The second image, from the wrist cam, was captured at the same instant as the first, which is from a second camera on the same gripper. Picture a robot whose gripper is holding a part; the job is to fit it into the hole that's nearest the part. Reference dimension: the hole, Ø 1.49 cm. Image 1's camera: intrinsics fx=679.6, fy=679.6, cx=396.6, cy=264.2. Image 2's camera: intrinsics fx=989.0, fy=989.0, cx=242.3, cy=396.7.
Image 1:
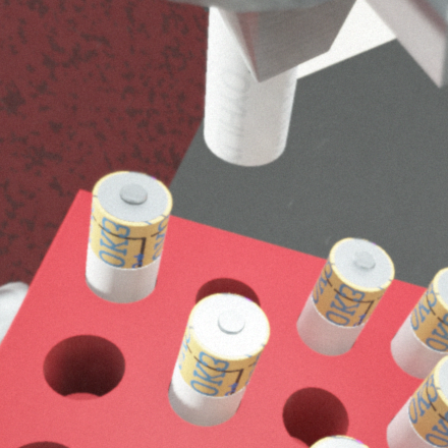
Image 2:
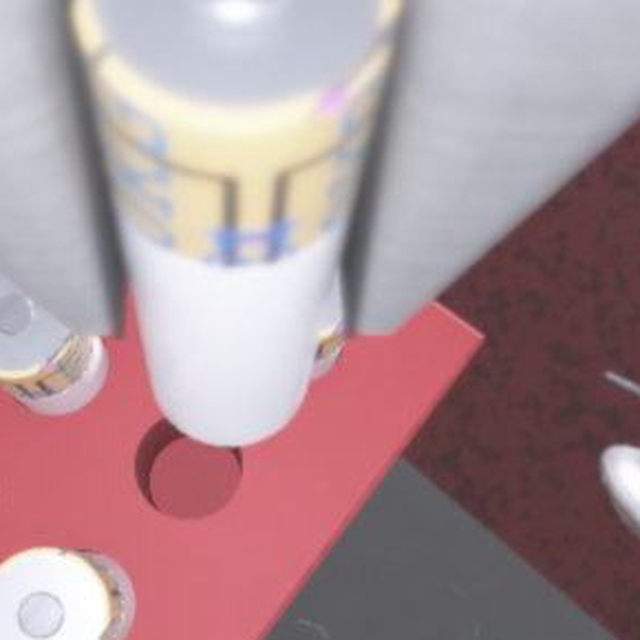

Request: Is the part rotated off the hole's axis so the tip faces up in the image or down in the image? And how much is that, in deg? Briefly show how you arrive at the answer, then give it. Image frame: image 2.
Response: Tip at (229, 372)
30 mm back along its center line: (232, 210)
If it were straight, that would be at (226, 275)
The difference has a component of 66.8 px up in the image
At about 15.46 px/mm, that's 66.8 / 15.46 = 4.3 mm
Its tail end leans asin(4.3 / 30) = 8° that way, so its tip points down in the image
Answer: 8° down

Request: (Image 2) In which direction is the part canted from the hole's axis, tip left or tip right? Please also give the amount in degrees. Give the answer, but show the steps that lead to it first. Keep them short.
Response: Tip at (229, 372)
30 mm back along its center line: (232, 210)
If it were straight, that would be at (226, 275)
The difference has a component of 6.3 px right
At about 16.13 px/mm, that's 6.3 / 16.13 = 0.4 mm
Its tail end leans asin(0.4 / 30) = 1° that way, so its tip points left
Answer: 1° left

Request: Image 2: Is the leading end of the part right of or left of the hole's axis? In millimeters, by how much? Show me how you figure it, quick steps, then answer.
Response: Tip at (229, 372), hole at (188, 465)
Gap along the axis ≈ 45.8 mm
Pushed straight in, it lands at (231, 438)
Its miss has a component of 42.8 px right
Scale that way ≈ 7.32 px/mm
Offset = 42.8 / 7.32 = 5.8 mm
Answer: 5.8 mm right

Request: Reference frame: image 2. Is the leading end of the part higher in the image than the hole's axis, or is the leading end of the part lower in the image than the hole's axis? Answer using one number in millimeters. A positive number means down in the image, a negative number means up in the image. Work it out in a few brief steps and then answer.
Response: Tip at (229, 372), hole at (188, 465)
Gap along the axis ≈ 45.8 mm
Pushed straight in, it lands at (231, 438)
Its miss has a component of 27.4 px up in the image
Scale that way ≈ 7.28 px/mm
Offset = 27.4 / 7.28 = 3.8 mm
Answer: -3.8

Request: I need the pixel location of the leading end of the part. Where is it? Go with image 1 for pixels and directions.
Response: (245, 138)

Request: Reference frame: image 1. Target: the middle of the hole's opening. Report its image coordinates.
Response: (228, 303)

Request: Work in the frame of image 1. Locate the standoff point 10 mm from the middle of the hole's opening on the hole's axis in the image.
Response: (237, 277)

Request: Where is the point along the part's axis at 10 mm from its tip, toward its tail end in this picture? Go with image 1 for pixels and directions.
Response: (250, 95)

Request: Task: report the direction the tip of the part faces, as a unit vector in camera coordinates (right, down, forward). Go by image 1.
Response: [-0.25, 0.58, 0.77]

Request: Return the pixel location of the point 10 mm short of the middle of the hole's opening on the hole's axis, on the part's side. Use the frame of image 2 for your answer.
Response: (185, 457)

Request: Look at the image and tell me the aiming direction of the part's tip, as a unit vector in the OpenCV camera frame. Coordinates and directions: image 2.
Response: [-0.02, 0.31, 0.95]

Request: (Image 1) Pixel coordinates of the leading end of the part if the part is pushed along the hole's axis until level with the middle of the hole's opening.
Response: (202, 288)

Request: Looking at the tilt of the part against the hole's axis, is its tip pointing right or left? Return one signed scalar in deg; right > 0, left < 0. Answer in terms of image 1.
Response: 7

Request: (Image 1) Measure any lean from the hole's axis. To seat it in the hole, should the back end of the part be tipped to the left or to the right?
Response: right

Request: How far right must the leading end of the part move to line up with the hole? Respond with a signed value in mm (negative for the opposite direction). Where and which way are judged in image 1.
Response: 6.6

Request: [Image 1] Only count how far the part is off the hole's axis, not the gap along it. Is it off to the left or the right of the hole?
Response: left
